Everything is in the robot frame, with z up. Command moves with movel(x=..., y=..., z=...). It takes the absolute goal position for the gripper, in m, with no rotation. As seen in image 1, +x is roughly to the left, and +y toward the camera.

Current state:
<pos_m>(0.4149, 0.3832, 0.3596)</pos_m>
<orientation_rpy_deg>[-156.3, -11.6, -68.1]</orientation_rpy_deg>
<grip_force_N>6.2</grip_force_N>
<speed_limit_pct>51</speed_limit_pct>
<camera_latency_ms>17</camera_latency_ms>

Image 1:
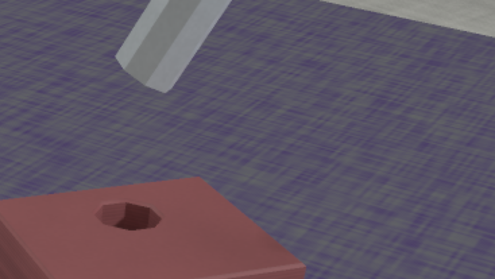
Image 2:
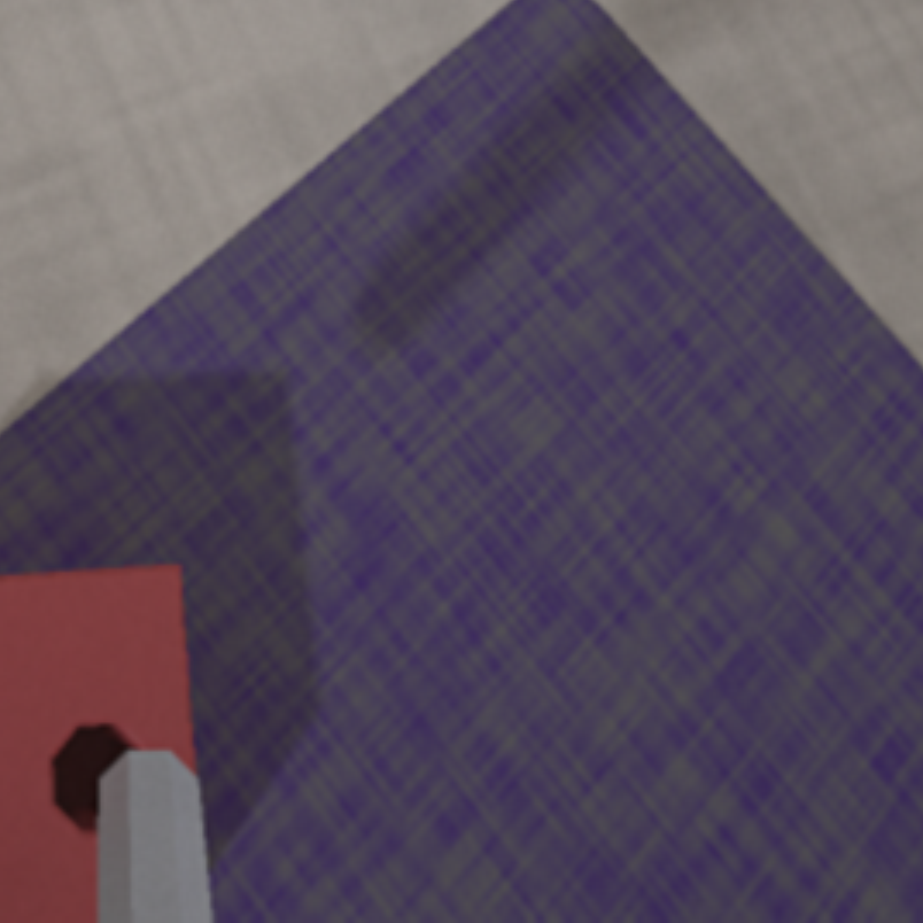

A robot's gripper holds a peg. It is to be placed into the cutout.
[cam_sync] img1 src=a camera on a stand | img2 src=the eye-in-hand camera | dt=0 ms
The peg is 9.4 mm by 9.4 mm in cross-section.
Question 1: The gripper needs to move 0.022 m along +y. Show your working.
Now at (0.4149, 0.3832, 0.3596)
Move by (0.0000, 0.0220, 0.0000)
x: 0.4149 + 0.0000 = 0.4149
y: 0.3832 + 0.0220 = 0.4052
z: 0.3596 + 0.0000 = 0.3596
So: movel(x=0.4149, y=0.4052, z=0.3596)
